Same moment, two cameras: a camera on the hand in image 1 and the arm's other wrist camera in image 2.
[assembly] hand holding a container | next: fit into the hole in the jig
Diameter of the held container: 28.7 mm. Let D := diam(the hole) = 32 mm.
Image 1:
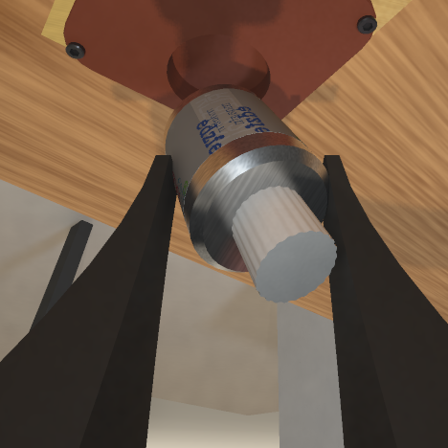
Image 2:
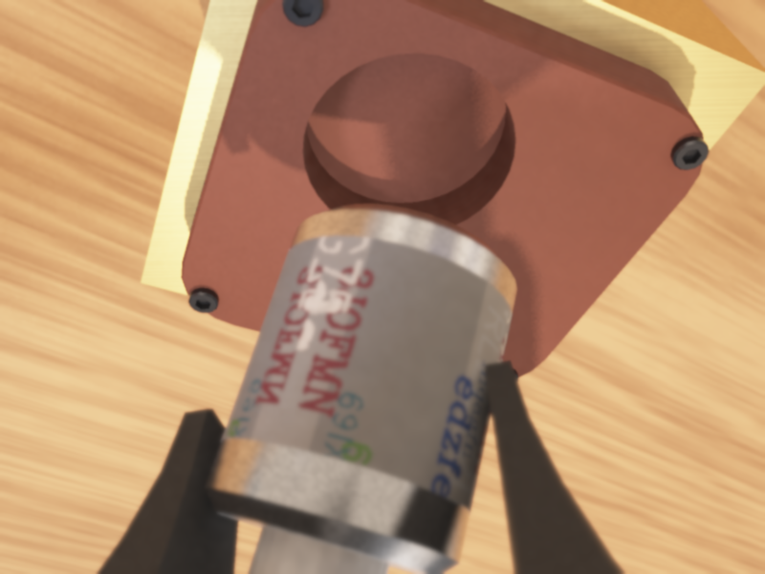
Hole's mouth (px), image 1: [218, 77]
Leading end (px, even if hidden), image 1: [217, 132]
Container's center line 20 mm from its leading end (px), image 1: [241, 172]
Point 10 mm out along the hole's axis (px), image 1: [215, 100]
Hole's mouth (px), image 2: [409, 154]
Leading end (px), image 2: [406, 256]
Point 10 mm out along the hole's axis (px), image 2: [413, 193]
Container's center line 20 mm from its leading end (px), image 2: [364, 405]
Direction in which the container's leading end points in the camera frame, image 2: [0.27, -0.89, 0.37]
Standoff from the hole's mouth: 22.7 mm
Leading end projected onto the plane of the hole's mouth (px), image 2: [398, 158]
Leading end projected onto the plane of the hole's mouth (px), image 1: [224, 77]

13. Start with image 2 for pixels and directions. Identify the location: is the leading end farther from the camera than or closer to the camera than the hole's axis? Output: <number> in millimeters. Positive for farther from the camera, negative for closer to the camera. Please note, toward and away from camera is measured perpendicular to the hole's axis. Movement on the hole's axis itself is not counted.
0.5

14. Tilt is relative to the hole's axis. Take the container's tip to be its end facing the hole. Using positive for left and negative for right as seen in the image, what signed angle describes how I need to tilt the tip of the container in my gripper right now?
19°

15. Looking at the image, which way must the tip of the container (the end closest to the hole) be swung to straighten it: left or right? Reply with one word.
left

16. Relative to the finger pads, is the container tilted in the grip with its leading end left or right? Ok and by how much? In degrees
21 degrees right

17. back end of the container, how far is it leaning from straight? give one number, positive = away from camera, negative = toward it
+23°

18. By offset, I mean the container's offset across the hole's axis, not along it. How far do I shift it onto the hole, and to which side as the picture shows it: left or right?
1.7 mm to the right

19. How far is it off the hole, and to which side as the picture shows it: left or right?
1.7 mm to the left

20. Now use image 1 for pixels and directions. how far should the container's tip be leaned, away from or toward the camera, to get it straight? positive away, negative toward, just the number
-23°

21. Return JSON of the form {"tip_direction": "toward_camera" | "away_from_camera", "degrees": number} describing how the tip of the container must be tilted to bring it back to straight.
{"tip_direction": "toward_camera", "degrees": 23}

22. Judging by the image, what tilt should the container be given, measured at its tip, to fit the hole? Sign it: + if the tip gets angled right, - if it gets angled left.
18°

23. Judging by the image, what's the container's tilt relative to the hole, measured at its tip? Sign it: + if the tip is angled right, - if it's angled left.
-18°
